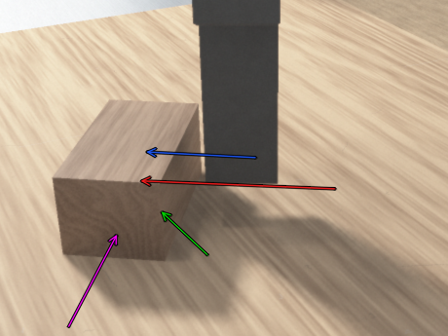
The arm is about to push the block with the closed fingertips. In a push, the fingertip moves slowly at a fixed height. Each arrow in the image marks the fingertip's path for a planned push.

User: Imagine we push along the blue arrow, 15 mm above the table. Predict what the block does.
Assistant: It slides, and turns counterclockwise by about 25° (seen from above).
